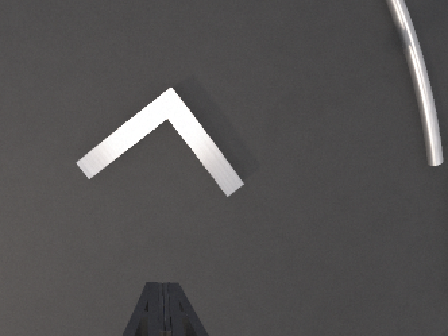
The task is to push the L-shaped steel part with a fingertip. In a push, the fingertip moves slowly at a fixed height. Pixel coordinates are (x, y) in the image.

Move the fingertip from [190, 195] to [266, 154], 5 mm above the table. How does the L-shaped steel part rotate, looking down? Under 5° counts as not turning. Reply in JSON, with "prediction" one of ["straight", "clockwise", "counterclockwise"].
{"prediction": "counterclockwise"}
